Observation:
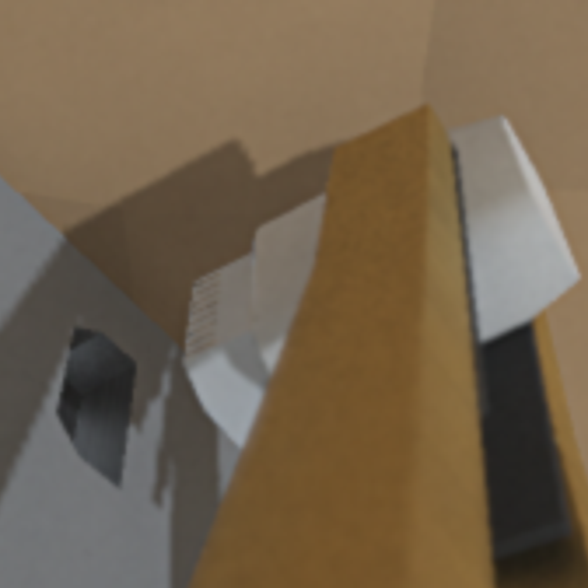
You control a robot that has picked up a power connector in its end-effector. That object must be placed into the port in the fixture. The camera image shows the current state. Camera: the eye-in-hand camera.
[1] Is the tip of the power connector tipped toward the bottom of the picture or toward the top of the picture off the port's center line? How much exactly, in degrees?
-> 3 deg up
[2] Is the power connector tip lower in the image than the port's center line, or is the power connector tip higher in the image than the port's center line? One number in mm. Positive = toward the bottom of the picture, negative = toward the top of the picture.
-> 2
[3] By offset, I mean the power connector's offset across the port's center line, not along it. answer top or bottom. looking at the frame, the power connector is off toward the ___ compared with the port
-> bottom
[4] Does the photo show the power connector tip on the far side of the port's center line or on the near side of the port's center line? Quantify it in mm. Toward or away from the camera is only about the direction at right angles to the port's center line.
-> 0 mm
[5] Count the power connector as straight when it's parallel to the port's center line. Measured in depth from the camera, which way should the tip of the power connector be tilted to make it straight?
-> Away from the camera
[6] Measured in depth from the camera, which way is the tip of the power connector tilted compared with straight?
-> Toward the camera
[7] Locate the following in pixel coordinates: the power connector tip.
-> [214, 353]
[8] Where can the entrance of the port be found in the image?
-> [98, 395]
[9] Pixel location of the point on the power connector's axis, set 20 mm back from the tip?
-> [373, 275]
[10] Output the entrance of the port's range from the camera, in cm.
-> 12.3 cm
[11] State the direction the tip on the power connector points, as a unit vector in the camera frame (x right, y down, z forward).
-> [-0.86, 0.45, 0.22]
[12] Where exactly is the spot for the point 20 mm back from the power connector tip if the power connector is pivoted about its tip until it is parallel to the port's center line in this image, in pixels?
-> [367, 267]
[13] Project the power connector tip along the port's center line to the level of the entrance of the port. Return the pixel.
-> [106, 414]
